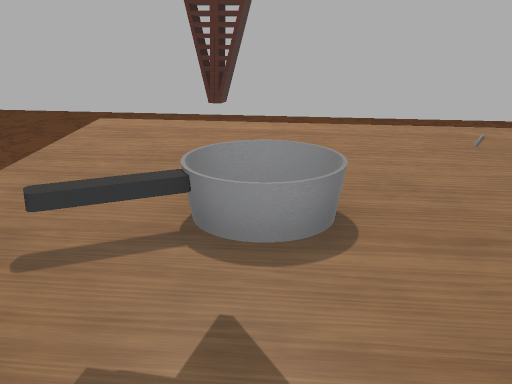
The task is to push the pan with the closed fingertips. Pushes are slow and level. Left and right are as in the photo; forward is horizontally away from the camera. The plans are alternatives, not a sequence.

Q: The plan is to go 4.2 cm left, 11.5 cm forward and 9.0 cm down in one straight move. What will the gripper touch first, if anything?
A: The pan

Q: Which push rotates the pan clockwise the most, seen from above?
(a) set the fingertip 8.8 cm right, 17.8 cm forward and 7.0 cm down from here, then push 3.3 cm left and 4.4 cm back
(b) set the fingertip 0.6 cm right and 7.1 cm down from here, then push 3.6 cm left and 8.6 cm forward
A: (b)

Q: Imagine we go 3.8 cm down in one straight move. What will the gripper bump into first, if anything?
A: Nothing

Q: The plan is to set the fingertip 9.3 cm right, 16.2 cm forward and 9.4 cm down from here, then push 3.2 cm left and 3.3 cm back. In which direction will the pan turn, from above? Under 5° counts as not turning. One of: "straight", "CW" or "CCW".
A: straight

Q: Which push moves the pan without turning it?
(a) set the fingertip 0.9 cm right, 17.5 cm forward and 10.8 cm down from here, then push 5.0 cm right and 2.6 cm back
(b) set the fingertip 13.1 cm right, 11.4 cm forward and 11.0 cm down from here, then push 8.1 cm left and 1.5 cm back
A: (b)
